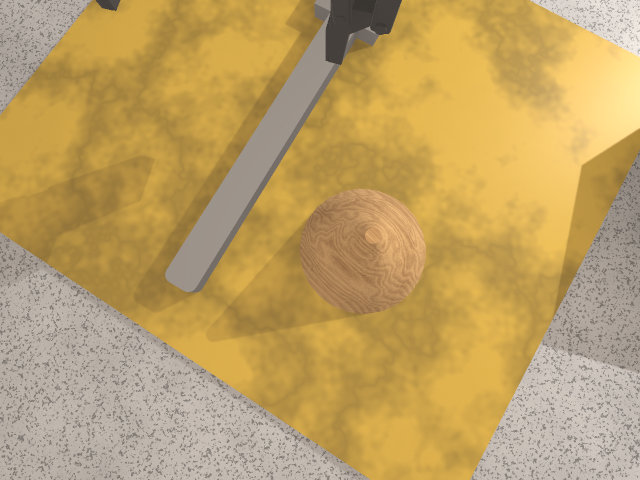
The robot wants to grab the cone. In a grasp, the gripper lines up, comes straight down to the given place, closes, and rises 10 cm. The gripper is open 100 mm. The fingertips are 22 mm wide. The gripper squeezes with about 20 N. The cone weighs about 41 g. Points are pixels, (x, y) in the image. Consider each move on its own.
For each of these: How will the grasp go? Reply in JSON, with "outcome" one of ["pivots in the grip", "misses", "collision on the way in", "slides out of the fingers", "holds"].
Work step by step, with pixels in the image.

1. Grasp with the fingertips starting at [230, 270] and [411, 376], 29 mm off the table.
Way in: clear.
Between the pads: nothing. They close 20 mm to the side of it.
Answer: {"outcome": "misses"}

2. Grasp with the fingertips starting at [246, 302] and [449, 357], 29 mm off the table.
Way in: clear.
Between the pads: nothing. They close 17 mm to the side of it.
Answer: {"outcome": "misses"}
